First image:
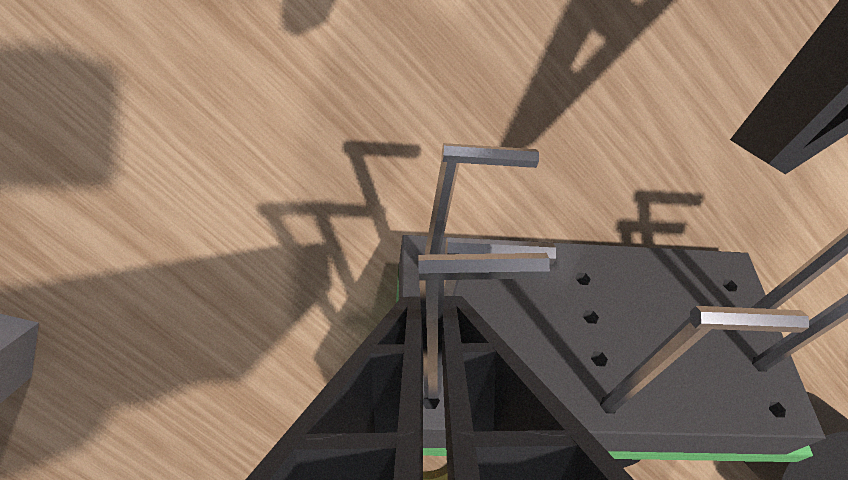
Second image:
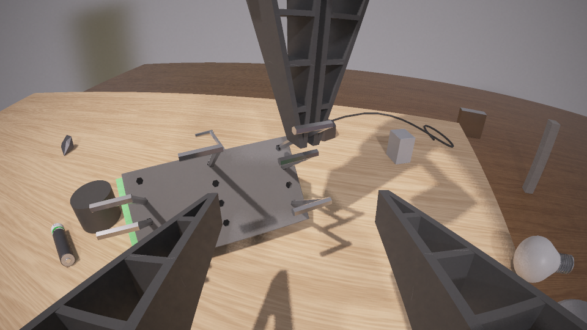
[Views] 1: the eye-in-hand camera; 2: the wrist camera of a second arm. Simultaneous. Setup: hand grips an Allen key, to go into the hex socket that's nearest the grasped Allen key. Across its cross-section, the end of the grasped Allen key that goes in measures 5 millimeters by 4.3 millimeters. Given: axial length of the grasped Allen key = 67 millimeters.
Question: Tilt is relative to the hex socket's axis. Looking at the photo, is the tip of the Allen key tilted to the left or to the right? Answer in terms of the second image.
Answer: To the left.
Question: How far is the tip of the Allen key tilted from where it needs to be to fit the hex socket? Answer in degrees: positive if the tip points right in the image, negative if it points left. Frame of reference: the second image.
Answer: -7°
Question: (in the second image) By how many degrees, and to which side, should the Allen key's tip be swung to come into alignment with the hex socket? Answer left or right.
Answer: 7 degrees, right
